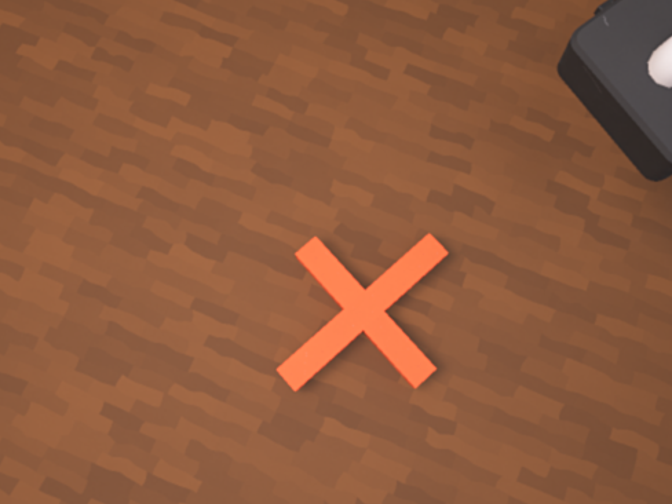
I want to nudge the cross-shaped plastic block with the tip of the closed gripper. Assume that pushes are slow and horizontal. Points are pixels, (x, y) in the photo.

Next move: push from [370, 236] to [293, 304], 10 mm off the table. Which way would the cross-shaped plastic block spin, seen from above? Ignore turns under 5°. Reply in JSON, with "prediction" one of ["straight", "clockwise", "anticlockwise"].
{"prediction": "anticlockwise"}
